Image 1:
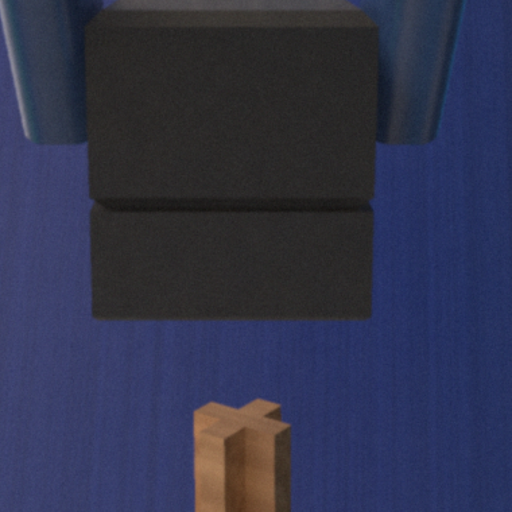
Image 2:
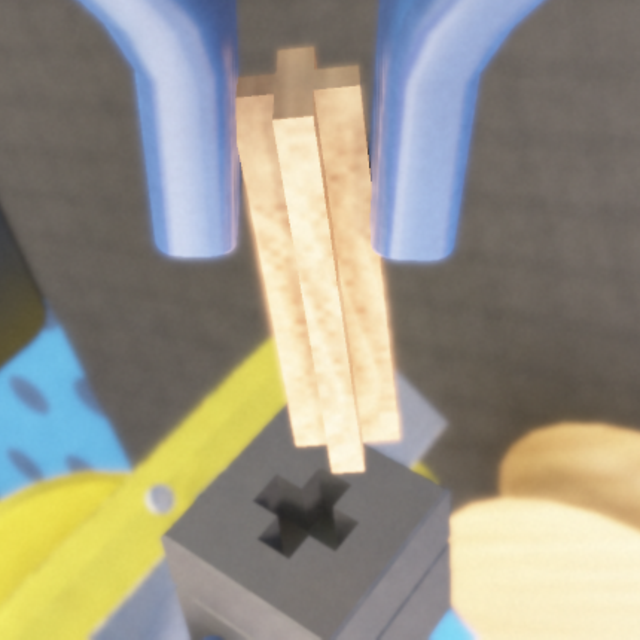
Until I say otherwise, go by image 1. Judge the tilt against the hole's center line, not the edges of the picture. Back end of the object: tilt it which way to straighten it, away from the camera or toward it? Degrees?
Away from the camera, 2.8°
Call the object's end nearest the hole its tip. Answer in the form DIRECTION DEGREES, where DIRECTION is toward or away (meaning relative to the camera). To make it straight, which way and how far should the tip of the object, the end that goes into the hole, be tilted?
toward 2.8
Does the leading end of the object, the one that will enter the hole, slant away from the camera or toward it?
away
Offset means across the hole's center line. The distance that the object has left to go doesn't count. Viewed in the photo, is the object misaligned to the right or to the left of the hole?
Right
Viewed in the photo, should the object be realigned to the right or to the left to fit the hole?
Left
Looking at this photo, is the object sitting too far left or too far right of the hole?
It's sitting too far right.
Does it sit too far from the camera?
Yes.
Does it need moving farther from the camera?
No.
